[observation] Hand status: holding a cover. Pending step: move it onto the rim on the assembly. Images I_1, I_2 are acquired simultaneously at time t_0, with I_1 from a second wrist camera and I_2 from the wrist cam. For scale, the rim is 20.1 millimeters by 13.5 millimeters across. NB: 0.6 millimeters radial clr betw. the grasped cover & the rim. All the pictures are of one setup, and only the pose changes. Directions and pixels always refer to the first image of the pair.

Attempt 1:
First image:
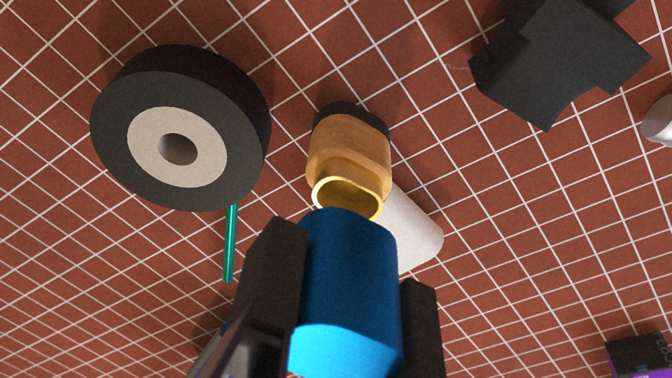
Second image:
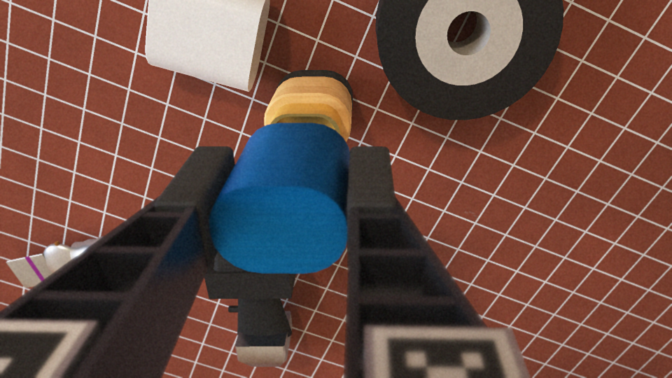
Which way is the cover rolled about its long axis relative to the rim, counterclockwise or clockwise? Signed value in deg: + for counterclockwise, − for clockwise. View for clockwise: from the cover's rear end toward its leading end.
0
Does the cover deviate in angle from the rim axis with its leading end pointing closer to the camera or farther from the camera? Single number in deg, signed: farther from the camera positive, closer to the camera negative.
0
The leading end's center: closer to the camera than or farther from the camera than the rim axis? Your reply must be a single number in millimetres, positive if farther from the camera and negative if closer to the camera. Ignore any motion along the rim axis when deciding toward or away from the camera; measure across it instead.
0.0

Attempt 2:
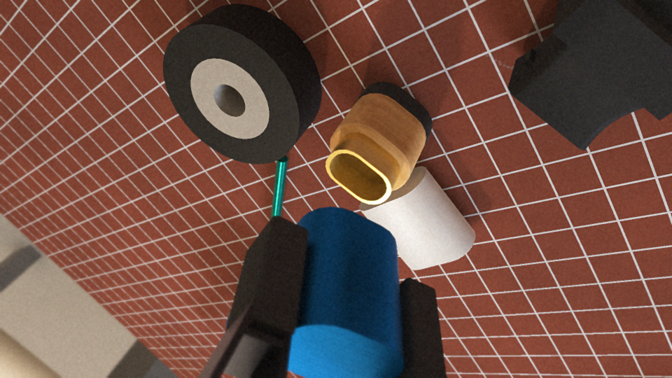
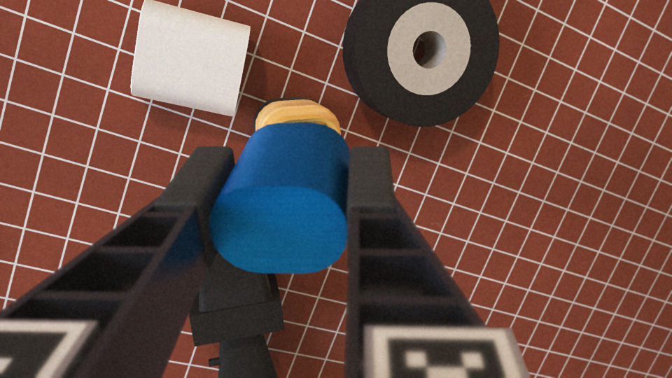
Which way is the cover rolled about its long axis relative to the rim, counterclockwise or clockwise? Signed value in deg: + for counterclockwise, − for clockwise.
0
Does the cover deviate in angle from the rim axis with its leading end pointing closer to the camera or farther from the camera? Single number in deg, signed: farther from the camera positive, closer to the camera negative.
8
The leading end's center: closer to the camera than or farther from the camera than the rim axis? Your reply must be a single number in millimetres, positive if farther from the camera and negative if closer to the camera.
1.0
